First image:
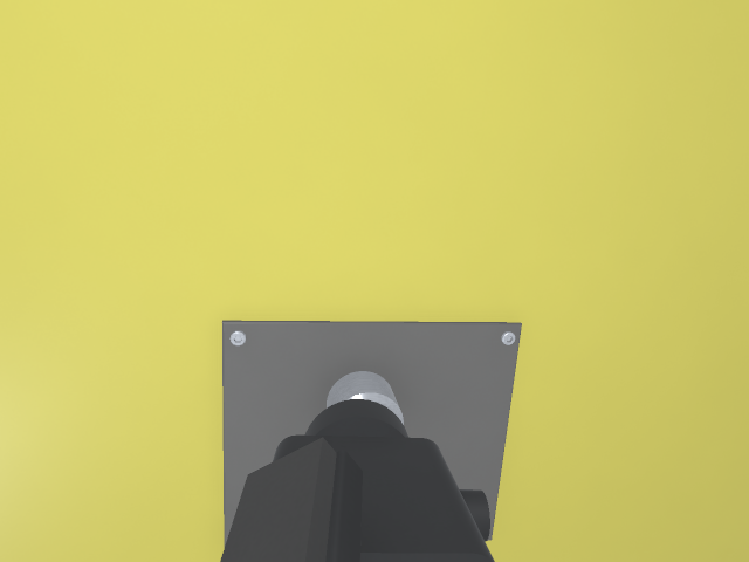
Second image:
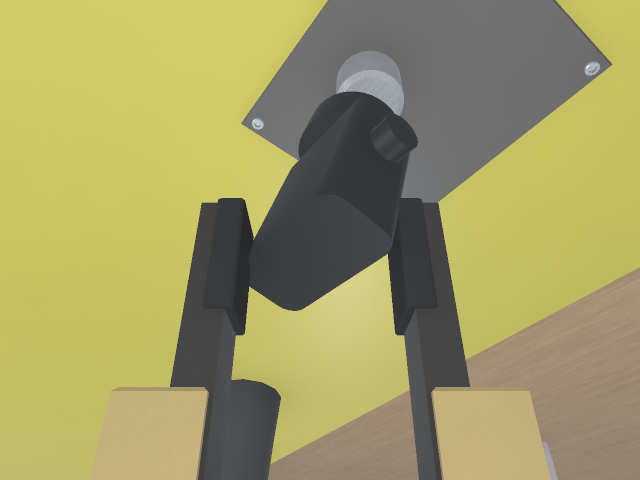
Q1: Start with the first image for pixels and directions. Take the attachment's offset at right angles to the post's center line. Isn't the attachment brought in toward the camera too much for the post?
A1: Yes
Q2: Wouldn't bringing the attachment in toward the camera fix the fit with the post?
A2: No
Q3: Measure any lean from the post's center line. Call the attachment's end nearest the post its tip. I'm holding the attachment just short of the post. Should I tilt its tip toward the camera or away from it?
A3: Toward the camera.
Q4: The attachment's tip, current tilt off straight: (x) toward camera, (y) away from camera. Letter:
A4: y
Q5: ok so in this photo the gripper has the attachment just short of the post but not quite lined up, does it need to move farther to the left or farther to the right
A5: farther to the right
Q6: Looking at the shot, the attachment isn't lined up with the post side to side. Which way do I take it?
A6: Right
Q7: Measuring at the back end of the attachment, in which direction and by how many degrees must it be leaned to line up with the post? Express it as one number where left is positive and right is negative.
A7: -3°
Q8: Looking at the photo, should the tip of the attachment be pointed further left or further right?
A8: It should be pointed further left.
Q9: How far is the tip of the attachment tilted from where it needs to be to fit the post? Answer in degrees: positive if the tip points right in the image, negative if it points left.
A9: +3°
